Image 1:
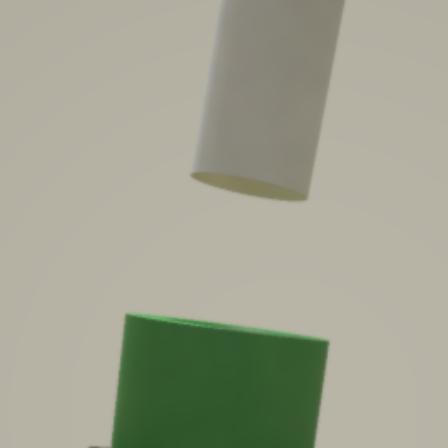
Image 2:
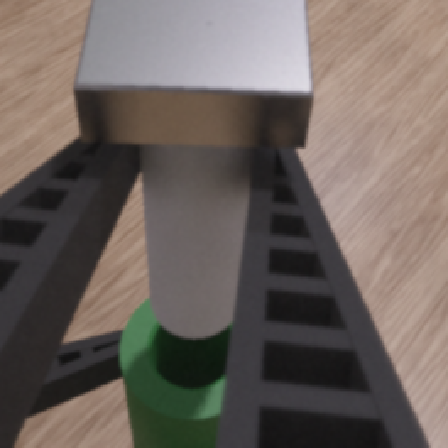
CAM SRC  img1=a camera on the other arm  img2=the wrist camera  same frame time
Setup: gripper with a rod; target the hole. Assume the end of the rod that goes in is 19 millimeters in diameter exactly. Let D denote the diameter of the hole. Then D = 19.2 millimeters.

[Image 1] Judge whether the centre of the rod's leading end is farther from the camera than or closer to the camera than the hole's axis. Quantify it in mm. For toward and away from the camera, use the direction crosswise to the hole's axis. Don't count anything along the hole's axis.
0.6 mm farther
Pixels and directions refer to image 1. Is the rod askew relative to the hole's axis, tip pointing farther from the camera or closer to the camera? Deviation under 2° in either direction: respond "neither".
neither
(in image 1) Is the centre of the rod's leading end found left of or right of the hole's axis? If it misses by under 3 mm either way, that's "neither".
neither
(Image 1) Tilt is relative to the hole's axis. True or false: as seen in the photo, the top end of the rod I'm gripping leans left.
False
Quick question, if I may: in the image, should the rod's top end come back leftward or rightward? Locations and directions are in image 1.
It should come back 3° leftward.
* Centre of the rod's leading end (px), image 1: (249, 187)
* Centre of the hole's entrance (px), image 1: (228, 326)
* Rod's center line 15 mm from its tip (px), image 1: (266, 90)
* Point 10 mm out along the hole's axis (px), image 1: (236, 264)
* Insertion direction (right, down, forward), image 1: [-0.13, 0.98, 0.12]
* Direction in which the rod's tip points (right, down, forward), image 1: [-0.19, 0.97, 0.13]
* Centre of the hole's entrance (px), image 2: (193, 345)
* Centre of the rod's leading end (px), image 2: (195, 294)
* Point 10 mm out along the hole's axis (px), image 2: (192, 323)
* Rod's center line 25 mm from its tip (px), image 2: (196, 229)
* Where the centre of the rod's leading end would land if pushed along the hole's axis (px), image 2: (196, 346)
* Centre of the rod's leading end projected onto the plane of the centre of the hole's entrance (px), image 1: (231, 327)
